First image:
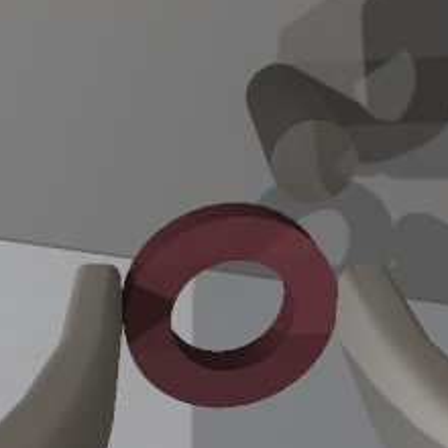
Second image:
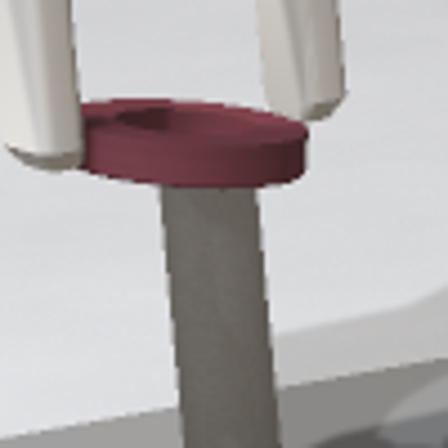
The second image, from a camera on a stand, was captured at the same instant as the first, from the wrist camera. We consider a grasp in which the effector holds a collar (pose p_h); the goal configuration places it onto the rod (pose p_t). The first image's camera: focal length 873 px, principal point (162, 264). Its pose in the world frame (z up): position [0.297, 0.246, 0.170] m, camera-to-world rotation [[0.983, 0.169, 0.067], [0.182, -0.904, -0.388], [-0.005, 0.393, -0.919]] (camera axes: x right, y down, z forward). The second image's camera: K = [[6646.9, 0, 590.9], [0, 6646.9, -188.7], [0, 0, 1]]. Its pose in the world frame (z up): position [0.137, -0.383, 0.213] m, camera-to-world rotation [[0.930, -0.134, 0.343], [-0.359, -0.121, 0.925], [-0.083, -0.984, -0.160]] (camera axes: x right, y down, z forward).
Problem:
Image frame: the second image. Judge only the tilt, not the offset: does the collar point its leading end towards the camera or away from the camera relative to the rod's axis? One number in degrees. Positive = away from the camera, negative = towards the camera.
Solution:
-1
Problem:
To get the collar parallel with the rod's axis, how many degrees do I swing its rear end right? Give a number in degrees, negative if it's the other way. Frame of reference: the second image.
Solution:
-9
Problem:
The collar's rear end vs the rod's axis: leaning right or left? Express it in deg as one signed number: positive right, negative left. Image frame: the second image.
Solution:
9
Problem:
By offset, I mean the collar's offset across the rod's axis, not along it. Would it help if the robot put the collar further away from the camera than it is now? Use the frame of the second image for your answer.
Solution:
Yes
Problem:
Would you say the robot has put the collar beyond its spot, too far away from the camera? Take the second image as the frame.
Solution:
No
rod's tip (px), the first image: (313, 162)
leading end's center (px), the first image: (224, 299)
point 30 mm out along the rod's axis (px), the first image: (372, 271)
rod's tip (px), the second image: (207, 181)
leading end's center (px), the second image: (182, 165)
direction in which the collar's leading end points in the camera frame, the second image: [-0.08, 0.99, 0.12]
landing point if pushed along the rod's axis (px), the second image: (187, 221)
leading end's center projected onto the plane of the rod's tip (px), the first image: (221, 279)
